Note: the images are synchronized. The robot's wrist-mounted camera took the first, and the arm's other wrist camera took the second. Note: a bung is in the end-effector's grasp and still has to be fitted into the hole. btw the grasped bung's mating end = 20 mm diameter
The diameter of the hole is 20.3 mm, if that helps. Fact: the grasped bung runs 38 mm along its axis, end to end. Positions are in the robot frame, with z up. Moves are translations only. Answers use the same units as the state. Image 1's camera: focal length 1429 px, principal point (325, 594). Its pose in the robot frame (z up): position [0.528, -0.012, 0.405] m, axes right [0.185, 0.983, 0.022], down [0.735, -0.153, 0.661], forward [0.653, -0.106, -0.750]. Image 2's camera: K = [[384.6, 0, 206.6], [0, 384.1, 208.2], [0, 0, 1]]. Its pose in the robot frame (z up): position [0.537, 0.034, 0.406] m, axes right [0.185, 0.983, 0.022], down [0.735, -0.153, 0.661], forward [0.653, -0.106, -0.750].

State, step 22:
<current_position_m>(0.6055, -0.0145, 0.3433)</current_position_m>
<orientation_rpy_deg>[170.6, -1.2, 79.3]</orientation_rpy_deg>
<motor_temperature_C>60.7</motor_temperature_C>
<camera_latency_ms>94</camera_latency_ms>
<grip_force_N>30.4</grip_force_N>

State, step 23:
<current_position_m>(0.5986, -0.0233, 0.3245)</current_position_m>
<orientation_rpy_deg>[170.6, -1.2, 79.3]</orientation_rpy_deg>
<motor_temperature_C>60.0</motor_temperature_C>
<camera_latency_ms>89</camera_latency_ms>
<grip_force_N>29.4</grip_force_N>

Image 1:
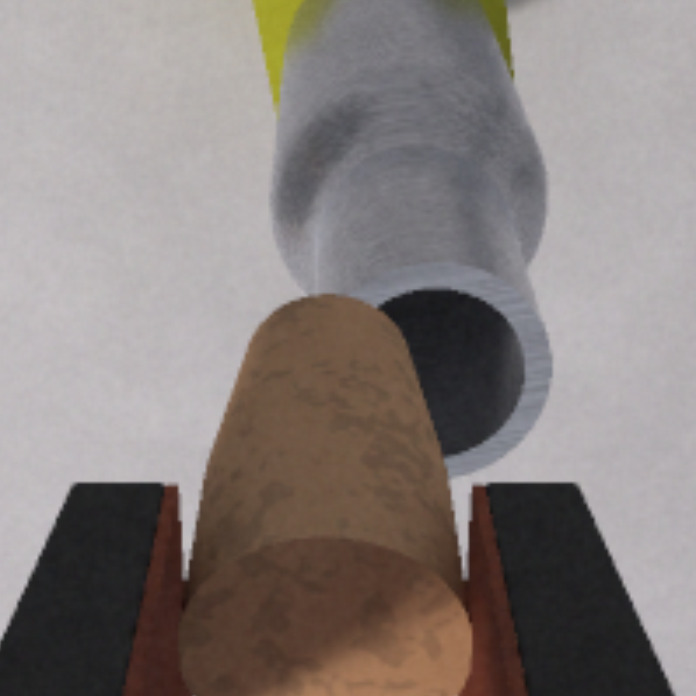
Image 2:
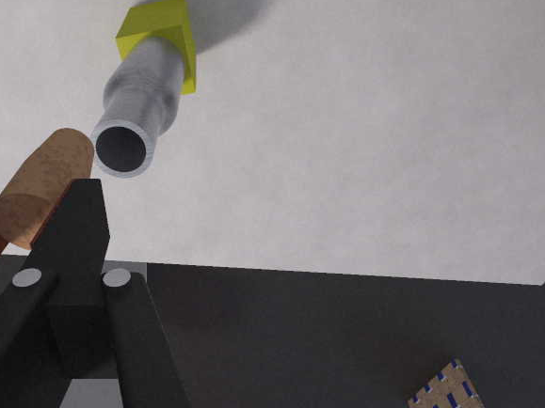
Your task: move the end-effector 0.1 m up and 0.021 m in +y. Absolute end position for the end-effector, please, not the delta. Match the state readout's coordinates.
(0.5986, -0.0023, 0.4245)
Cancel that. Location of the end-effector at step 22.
(0.6055, -0.0145, 0.3433)
